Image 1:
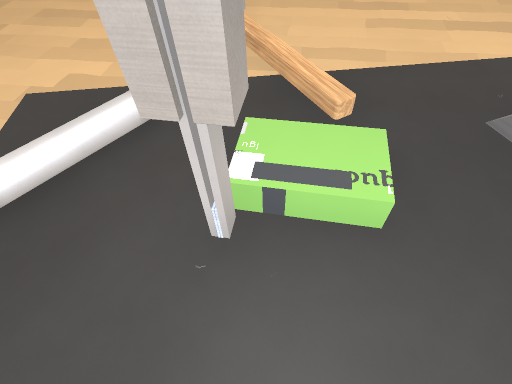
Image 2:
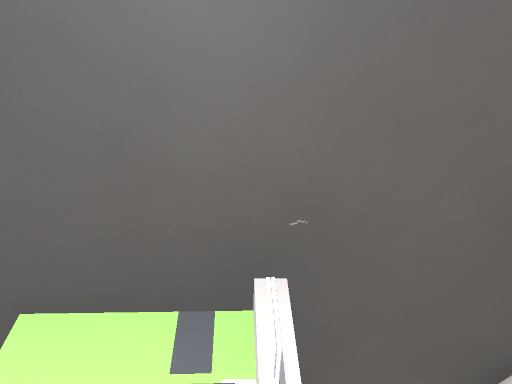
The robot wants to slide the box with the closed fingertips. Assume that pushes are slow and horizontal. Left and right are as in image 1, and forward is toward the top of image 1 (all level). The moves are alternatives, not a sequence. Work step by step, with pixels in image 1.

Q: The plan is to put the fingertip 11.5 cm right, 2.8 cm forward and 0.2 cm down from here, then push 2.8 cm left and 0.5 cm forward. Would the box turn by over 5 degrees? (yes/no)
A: Center of mass: (308, 168)
Path: (416, 185) to (368, 180)
The line of the push goes through the center of mass.
That leaves almost no lever to turn it.
Answer: no

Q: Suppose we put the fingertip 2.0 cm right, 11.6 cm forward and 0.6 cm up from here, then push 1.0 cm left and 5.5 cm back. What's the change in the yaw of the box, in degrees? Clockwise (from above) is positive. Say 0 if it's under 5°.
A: Center of mass: (308, 168)
Path: (259, 95) to (244, 143)
Looking along the push, its line passes 4.4 cm right of the center of mass.
Pushing on the right turns it counterclockwise.
Answer: -17

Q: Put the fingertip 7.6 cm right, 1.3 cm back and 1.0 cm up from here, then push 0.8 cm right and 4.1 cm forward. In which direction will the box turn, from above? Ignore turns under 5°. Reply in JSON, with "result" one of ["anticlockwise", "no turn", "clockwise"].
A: Center of mass: (308, 168)
Path: (373, 235) to (369, 173)
Looking along the push, its line passes 3.5 cm right of the center of mass.
Pushing on the right turns it counterclockwise.
Answer: {"result": "anticlockwise"}

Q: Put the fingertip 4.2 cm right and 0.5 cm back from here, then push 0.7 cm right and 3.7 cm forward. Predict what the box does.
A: Center of mass: (308, 168)
Path: (301, 233) to (307, 181)
The line of the push goes through the center of mass.
That leaves almost no lever to turn it.
Answer: It slides along with almost no turn.

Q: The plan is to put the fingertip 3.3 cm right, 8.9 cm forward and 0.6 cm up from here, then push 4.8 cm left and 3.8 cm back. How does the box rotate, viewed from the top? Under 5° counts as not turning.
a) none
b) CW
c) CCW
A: Center of mass: (308, 168)
Path: (276, 116) to (205, 154)
Looking along the push, its line passes 5.0 cm right of the center of mass.
Pushing on the right turns it counterclockwise.
Answer: c
